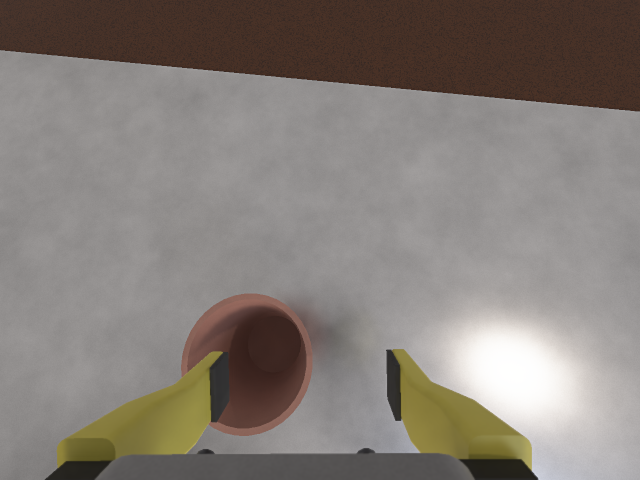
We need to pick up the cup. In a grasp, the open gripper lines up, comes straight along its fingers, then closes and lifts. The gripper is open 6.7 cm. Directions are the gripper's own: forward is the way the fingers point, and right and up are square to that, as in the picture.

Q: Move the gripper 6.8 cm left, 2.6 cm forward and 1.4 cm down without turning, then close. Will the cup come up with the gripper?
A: No.
